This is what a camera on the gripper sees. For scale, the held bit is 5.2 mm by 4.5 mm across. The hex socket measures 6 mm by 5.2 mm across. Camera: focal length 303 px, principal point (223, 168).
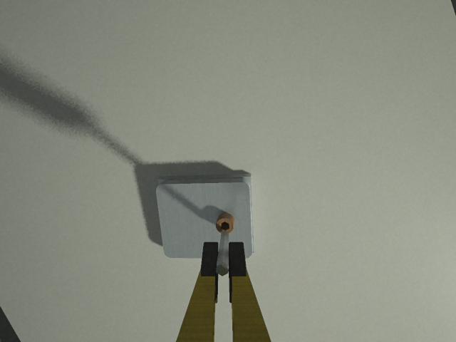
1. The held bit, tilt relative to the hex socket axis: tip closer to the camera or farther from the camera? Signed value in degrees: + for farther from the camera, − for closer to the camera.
19

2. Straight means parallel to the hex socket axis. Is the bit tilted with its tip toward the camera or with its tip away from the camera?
It's tilted 19° with its tip away from the camera.

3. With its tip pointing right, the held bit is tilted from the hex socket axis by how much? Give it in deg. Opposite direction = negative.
-1

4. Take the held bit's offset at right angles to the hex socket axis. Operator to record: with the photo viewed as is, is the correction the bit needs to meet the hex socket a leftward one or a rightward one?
Leftward

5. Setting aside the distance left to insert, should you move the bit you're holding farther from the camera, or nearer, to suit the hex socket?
Nearer

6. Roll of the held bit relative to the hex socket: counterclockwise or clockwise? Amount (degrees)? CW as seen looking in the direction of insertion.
Hard to tell from this view: probably between 15° clockwise and 15° counterclockwise. A closer look or another angle would help.
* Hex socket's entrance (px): (224, 226)
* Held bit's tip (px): (224, 234)
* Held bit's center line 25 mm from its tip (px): (224, 242)
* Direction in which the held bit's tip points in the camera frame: [0.02, 0.04, 1.00]
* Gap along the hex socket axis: 2.6 mm
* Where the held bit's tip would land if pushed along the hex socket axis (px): (225, 232)
